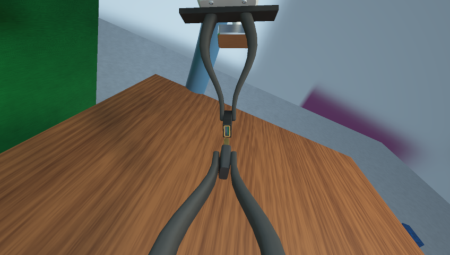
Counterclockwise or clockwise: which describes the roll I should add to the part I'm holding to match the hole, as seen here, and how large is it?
Counterclockwise, 10°.
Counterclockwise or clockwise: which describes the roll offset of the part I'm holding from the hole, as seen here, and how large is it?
Clockwise, 10°.
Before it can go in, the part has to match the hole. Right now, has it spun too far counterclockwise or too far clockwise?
clockwise
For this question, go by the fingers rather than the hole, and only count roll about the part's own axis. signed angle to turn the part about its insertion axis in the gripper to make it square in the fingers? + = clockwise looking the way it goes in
-10°
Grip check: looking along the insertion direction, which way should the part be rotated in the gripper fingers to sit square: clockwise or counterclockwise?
Counterclockwise
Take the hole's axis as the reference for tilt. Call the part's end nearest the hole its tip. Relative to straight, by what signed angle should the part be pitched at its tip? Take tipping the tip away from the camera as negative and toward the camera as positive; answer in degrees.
-3°
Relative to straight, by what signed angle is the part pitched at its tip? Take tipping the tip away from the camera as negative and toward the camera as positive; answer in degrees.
+3°
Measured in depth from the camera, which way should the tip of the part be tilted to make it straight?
Away from the camera
